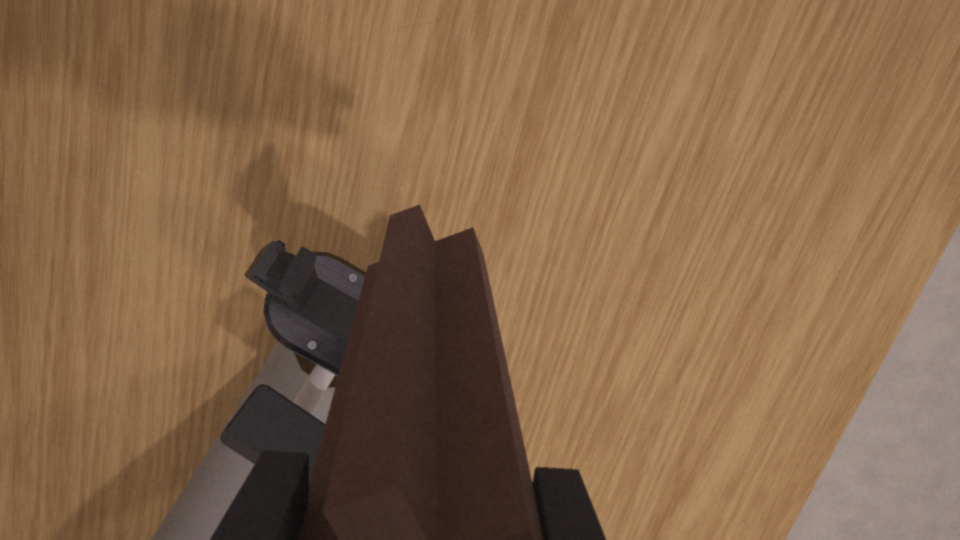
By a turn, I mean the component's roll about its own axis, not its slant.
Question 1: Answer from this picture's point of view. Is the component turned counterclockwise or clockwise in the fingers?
counterclockwise
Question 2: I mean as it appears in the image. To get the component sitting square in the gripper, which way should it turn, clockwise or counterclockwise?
clockwise
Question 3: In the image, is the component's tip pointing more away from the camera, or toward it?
away
